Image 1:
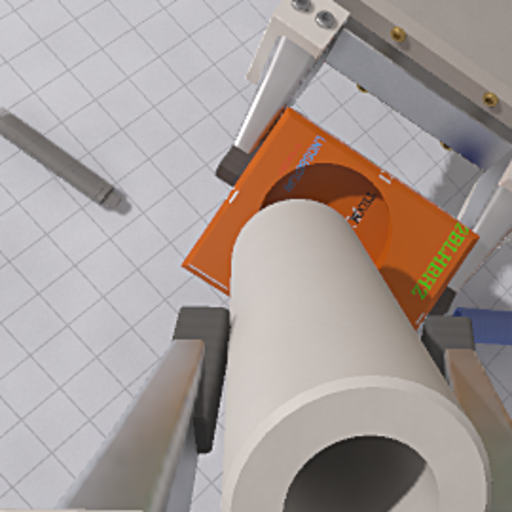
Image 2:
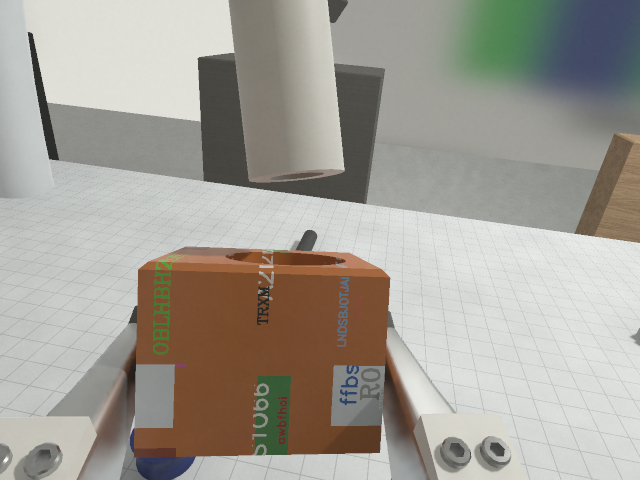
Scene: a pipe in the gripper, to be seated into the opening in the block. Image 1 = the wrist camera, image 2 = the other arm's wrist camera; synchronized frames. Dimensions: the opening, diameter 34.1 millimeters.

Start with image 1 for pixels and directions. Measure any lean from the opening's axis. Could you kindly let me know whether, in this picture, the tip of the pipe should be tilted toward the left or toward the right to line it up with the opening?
The tip should be tilted toward the right.
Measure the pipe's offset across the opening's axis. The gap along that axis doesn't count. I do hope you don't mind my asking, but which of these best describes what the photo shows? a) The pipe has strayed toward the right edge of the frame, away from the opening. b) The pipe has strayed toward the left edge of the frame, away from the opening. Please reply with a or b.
b
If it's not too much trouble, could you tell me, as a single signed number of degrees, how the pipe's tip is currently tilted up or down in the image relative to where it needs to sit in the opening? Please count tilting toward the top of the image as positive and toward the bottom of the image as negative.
+6°
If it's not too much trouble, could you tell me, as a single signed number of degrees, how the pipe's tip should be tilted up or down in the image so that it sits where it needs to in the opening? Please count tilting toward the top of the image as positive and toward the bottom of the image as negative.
-6°
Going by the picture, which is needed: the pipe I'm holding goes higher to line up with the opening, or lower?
higher
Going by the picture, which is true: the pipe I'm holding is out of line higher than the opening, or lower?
lower
